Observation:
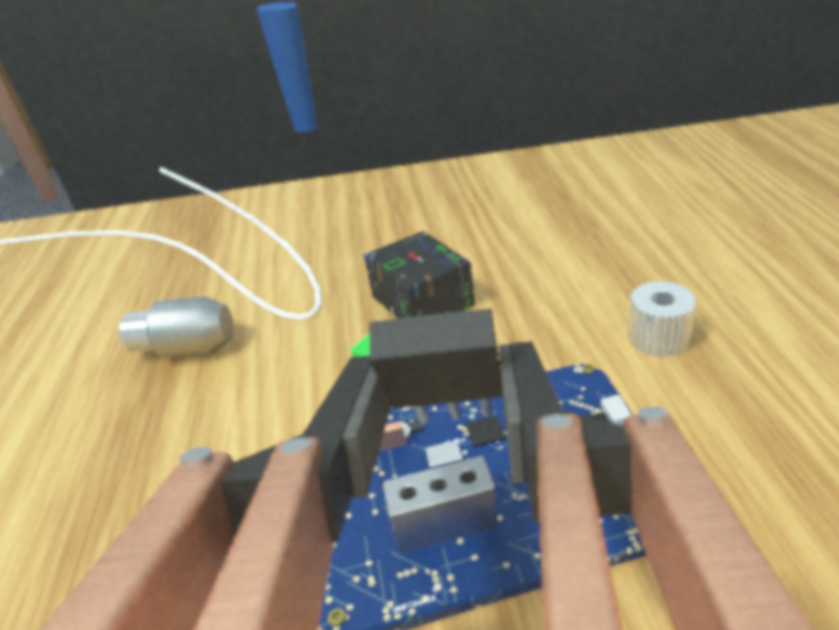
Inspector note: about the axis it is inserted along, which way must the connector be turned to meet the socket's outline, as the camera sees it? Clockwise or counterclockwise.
counterclockwise
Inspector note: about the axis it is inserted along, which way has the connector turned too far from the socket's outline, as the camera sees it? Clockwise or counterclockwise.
clockwise
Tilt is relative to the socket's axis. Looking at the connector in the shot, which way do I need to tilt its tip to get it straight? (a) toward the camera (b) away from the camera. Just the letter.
a
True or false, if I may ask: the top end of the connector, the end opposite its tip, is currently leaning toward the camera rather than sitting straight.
True
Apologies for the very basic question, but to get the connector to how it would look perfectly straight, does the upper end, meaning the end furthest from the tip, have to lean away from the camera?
Yes
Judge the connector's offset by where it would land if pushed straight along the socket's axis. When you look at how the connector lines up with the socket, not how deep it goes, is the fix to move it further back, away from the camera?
No
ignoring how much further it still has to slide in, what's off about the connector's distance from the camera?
it's too far
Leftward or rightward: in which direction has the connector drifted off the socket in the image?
Rightward
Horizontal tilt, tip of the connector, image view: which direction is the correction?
Left
